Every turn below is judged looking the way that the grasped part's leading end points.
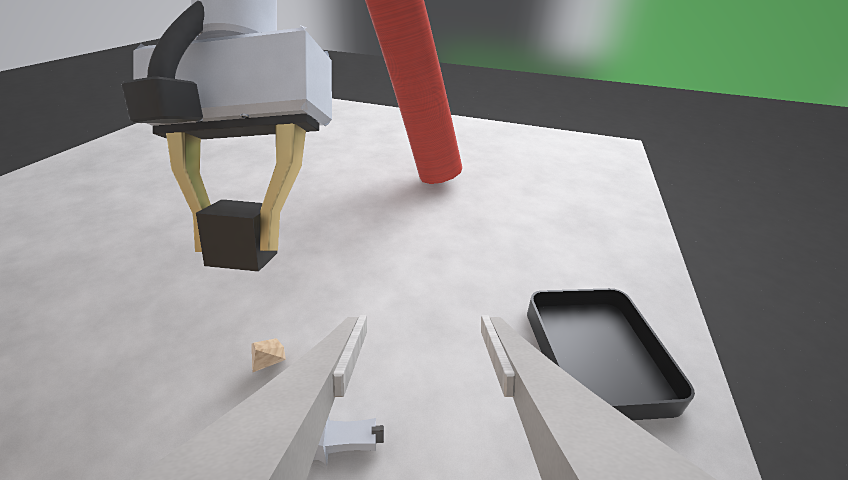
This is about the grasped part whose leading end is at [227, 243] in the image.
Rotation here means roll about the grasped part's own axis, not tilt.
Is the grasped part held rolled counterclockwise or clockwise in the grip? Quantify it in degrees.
8.5 degrees counterclockwise

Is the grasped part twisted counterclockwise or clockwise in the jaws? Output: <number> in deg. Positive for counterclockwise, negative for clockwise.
8.5
